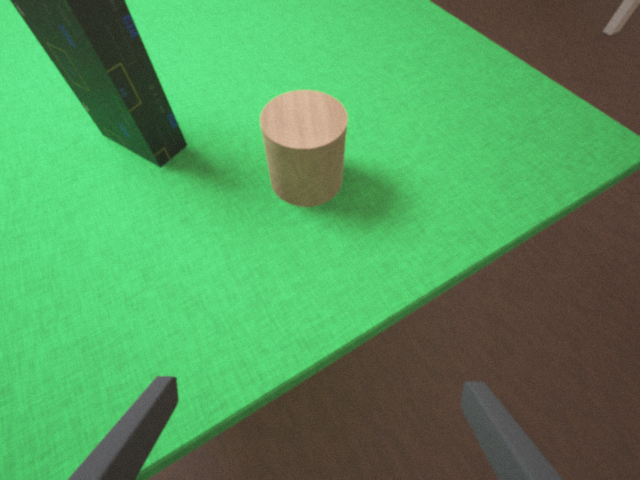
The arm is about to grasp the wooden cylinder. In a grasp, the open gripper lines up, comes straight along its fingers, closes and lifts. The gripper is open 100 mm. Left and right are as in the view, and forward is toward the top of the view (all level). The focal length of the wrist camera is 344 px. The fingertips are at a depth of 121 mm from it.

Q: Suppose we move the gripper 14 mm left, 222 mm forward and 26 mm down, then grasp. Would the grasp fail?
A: Yes
